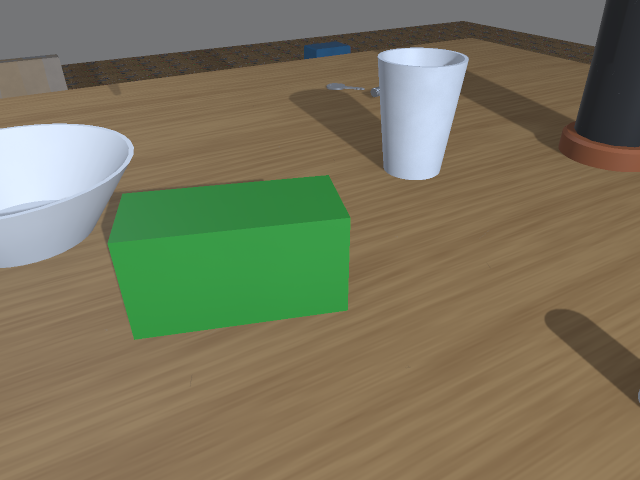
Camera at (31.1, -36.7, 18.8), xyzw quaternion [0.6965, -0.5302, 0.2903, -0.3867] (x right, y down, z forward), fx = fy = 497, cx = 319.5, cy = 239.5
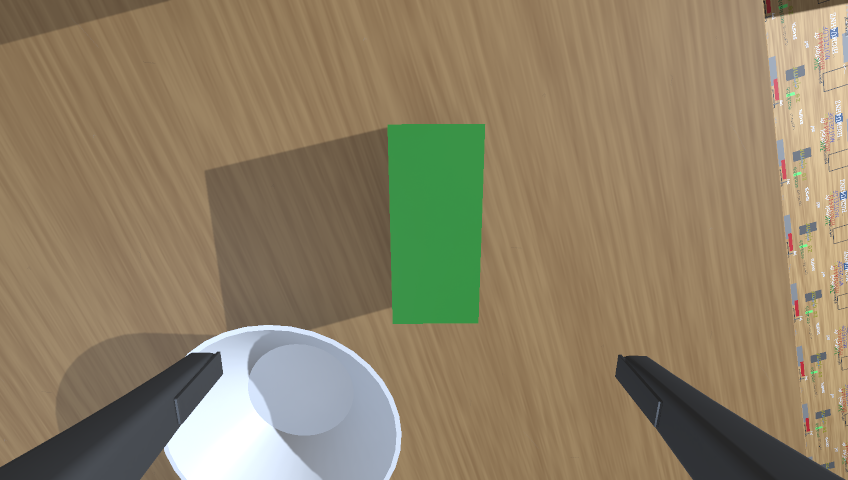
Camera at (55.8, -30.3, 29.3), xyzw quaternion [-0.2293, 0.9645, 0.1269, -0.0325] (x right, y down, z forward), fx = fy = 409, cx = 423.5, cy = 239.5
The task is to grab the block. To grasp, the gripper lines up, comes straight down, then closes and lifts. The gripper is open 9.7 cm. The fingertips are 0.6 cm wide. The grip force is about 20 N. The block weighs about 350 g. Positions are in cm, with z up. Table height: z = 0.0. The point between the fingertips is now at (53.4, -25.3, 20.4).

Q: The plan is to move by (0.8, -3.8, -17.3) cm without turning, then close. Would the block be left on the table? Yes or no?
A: No

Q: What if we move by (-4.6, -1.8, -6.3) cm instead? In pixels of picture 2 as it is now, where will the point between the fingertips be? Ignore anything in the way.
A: (544, 287)

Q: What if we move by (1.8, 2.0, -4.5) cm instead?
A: (350, 319)
